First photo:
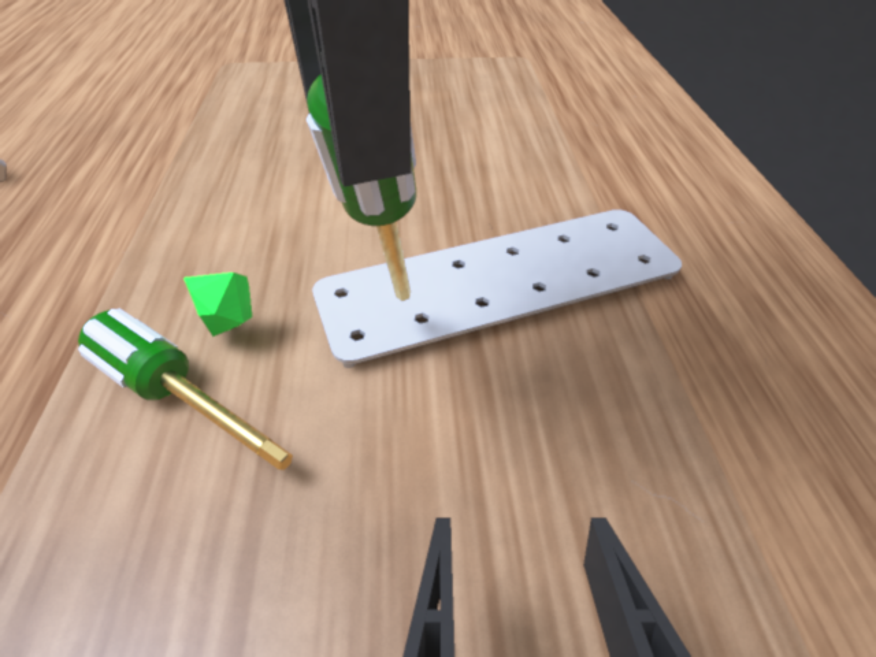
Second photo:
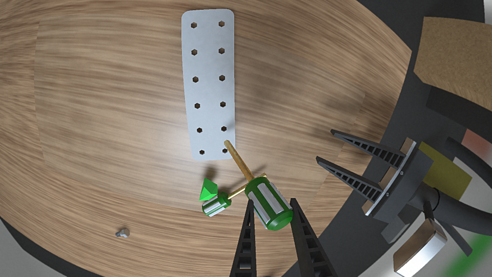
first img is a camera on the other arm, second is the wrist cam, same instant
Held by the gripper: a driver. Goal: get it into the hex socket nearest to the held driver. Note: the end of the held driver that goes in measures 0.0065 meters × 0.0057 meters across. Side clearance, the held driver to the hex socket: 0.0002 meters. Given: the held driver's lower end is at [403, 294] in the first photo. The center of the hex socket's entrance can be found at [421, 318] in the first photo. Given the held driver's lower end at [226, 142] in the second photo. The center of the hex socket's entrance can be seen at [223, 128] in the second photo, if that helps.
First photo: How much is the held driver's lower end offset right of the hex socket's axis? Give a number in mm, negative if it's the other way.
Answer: -7

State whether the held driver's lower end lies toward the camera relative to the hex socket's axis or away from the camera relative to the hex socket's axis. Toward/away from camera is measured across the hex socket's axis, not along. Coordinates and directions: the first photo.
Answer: Toward

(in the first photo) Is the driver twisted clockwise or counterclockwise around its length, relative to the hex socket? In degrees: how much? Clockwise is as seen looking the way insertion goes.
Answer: Can't tell exactly from this view: somewhere between 25° clockwise and 4° counterclockwise. A closer look or another angle would help.

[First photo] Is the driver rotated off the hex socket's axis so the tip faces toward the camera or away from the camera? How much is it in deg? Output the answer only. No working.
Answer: 20° away

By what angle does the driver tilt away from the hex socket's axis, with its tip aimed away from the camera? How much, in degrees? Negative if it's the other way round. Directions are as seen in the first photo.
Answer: 20

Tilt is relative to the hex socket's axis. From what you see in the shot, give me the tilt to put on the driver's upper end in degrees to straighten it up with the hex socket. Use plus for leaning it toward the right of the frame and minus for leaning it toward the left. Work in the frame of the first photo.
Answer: 4°

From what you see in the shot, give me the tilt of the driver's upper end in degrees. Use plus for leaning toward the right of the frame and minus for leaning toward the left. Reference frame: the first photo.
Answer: -4°

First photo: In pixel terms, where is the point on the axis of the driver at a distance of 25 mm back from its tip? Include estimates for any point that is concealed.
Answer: [395, 263]

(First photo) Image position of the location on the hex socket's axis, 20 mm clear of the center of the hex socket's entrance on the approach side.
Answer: [420, 282]

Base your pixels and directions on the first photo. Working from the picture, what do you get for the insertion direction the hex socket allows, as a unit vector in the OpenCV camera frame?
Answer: [-0.01, 0.69, 0.73]

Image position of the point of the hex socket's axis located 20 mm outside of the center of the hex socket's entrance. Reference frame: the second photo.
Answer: [224, 136]

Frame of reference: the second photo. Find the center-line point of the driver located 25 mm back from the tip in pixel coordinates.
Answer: [236, 156]

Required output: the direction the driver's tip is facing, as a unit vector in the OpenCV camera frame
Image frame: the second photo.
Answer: [-0.45, -0.54, 0.71]

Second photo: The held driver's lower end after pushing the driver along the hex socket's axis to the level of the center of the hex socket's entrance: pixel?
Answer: [225, 135]

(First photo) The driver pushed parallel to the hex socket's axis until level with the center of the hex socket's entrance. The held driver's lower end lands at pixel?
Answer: [405, 325]

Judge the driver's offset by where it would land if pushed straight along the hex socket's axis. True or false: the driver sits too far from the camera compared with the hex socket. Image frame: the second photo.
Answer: True

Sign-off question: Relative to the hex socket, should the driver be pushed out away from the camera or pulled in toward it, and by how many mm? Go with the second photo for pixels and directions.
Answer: In toward the camera, 8 mm
